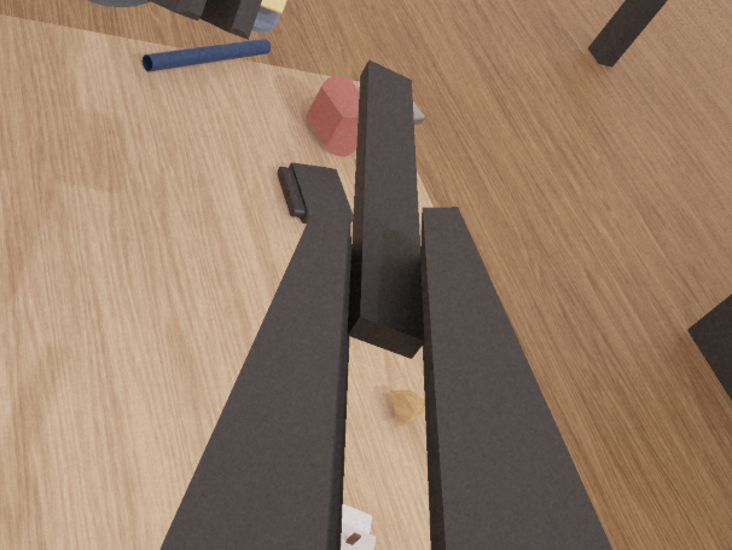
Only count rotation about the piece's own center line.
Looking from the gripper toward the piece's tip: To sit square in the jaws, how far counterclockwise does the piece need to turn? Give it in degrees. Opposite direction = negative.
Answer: 27
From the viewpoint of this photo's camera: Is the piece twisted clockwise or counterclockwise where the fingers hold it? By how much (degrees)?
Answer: clockwise, 27°
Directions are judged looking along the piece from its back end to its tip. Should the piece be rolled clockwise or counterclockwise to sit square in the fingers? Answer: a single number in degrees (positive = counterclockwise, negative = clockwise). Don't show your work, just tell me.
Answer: 27
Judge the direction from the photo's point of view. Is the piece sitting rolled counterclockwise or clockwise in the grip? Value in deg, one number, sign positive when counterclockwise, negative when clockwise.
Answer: -27
